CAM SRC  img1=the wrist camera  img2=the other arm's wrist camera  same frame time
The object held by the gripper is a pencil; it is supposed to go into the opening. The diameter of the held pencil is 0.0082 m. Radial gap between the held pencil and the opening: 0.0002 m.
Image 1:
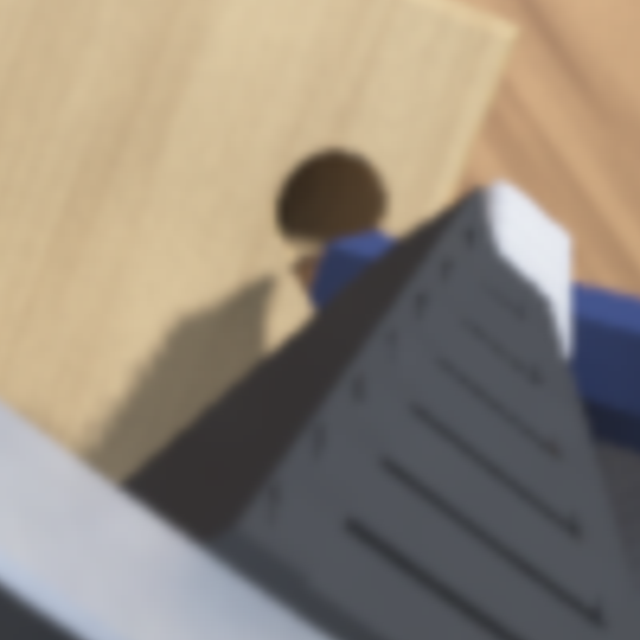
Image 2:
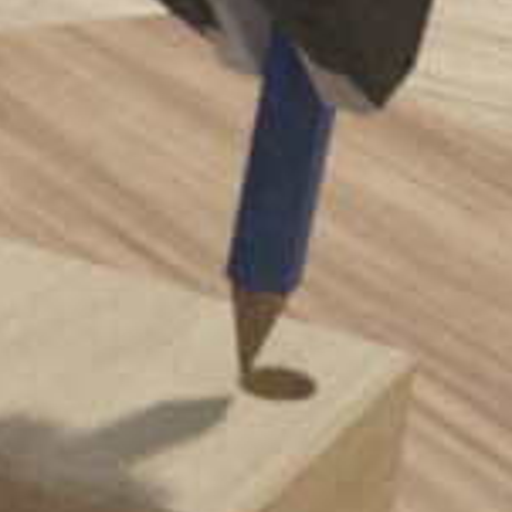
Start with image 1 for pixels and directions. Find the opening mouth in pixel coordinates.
(331, 209)

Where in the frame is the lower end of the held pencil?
(295, 266)

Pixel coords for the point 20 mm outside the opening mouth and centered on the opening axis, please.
(444, 275)

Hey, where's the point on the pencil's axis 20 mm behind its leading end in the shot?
(426, 309)

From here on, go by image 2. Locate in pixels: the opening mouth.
(276, 382)

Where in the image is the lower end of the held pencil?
(243, 373)

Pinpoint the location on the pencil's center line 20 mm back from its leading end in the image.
(279, 195)

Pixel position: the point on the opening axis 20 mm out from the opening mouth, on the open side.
(297, 211)

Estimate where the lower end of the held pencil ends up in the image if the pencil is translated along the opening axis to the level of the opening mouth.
(241, 392)

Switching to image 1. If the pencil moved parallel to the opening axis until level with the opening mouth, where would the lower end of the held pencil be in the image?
(284, 259)

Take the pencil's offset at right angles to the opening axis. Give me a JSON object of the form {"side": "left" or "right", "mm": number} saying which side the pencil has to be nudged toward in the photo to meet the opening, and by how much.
{"side": "right", "mm": 3.8}

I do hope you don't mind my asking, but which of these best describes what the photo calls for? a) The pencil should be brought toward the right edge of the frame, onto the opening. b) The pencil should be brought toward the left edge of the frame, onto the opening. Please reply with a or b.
a

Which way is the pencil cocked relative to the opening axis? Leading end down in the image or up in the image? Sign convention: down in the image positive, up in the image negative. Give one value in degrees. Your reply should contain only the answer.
+5

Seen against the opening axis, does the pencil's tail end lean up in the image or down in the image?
Up

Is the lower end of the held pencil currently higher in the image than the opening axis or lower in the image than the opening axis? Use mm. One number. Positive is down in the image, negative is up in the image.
+3.4

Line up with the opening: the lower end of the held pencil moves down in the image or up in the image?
Up

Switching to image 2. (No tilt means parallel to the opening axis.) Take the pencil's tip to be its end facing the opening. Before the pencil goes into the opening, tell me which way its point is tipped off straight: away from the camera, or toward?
Toward

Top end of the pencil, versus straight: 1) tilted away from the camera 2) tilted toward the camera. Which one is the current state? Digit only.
1
